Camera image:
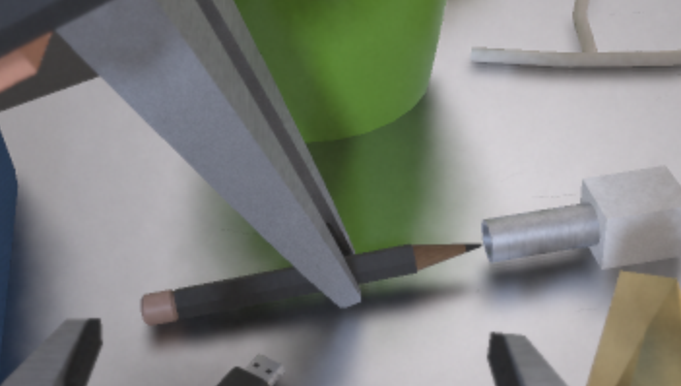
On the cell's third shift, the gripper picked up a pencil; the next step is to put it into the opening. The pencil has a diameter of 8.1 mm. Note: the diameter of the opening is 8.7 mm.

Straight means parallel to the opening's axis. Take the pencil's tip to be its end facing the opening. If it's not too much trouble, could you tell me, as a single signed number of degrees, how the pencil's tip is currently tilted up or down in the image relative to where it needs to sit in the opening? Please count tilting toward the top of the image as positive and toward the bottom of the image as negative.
+2°
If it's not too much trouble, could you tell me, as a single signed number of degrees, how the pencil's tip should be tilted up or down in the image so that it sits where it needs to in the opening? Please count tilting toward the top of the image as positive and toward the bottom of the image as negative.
-2°
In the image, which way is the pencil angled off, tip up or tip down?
Tip up
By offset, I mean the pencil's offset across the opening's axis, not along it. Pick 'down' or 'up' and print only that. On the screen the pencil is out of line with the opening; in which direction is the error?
down
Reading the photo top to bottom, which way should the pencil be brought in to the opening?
Toward the top
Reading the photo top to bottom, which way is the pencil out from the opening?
Toward the bottom
